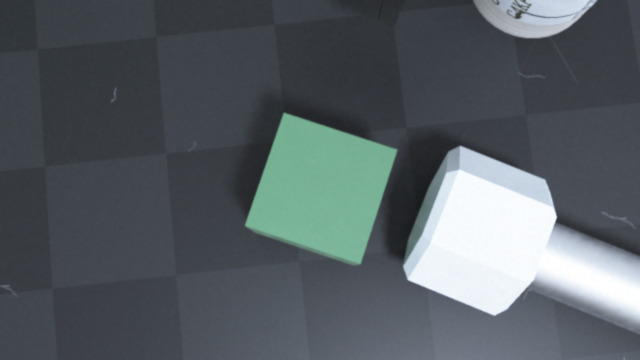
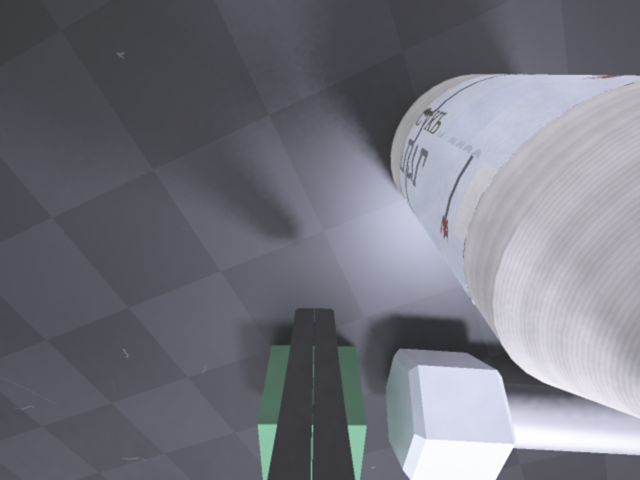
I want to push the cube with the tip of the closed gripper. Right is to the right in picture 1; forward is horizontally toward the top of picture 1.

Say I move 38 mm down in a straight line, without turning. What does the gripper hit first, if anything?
The table
